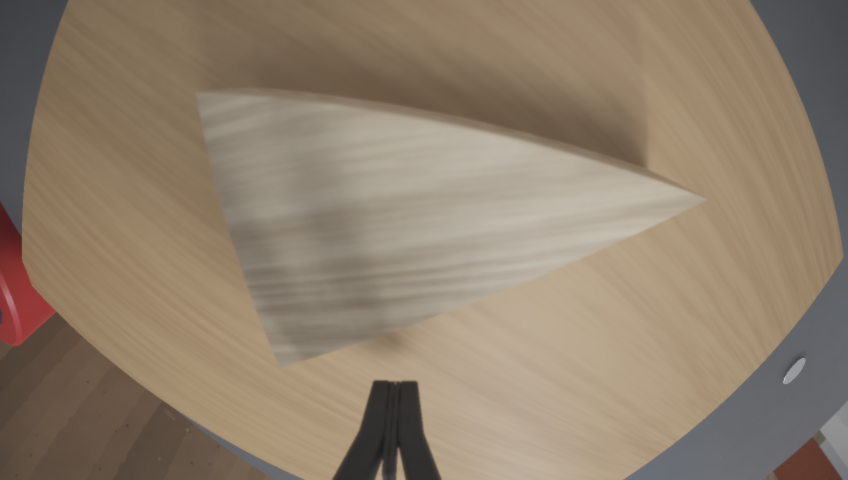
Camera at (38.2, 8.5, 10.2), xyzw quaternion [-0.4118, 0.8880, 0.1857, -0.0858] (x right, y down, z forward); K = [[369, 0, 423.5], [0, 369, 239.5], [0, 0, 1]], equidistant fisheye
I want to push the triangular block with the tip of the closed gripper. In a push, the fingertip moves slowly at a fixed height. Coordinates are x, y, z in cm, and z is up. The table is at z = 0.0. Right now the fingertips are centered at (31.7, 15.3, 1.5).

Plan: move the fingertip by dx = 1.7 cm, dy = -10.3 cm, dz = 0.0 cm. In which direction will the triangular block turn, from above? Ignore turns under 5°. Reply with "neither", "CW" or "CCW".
CCW
